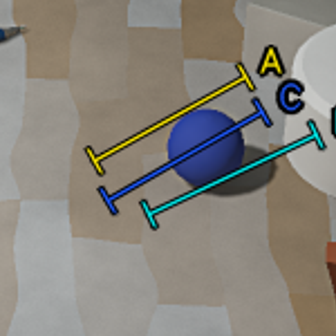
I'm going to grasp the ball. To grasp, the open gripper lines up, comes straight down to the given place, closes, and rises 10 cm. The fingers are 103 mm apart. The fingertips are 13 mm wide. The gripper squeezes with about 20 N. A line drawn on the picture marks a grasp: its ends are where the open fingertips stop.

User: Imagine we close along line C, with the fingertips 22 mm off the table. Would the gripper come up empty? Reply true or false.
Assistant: false
